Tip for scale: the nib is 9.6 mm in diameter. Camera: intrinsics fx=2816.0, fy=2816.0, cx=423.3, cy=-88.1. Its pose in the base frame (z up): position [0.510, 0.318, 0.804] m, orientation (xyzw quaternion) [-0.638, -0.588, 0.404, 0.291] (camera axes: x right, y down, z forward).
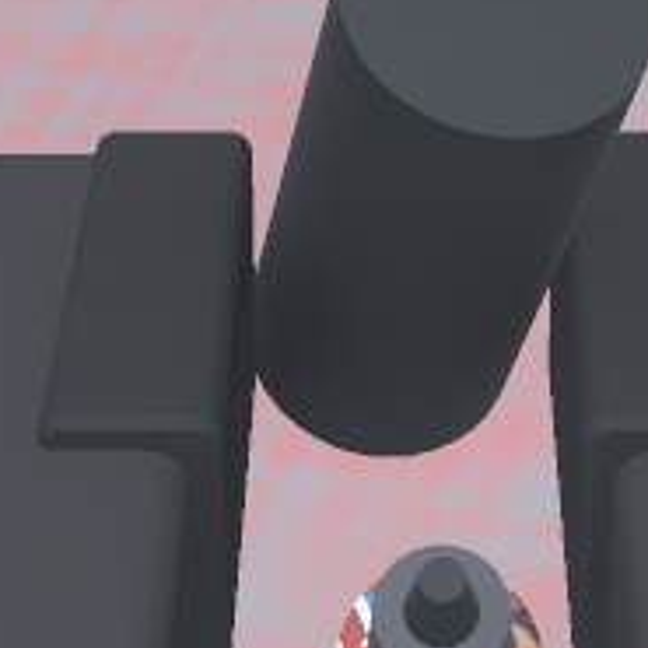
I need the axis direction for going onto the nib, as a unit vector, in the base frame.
[-0.42, -0.17, -0.89]
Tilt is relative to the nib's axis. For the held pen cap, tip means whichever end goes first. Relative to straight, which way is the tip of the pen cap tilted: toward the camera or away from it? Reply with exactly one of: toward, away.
toward
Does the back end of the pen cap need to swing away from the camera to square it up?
No
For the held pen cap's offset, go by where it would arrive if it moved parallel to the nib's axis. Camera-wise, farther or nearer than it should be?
Farther
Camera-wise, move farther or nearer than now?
Nearer
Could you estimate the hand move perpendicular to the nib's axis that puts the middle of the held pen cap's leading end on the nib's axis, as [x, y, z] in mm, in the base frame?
[1.6, 3.5, -1.4]
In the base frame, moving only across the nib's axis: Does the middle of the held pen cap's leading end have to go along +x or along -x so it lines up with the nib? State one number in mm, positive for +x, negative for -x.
2
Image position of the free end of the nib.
[442, 579]
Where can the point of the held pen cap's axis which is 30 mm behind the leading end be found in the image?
[488, 25]
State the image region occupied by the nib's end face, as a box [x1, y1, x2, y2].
[418, 556, 466, 602]
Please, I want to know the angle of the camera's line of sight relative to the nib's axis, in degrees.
20.6°
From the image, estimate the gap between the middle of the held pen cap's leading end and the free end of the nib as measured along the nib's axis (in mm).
30 mm
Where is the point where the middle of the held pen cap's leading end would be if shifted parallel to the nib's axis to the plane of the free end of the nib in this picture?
[382, 550]
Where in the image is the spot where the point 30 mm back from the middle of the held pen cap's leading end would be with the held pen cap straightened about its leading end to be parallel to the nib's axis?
[374, 34]
